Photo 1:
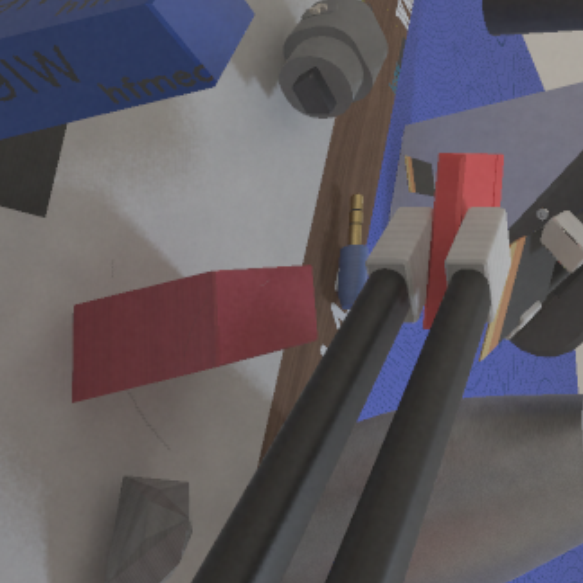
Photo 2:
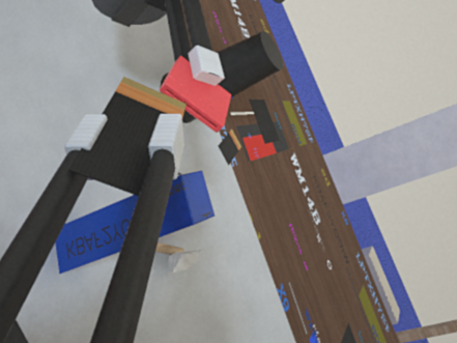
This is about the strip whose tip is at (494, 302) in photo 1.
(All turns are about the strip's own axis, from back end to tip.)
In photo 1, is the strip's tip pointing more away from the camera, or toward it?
toward

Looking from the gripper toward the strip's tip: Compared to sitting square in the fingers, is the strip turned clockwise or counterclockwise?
clockwise

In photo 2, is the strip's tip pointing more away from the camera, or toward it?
away

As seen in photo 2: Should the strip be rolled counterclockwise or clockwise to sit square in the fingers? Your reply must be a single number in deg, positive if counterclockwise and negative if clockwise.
29
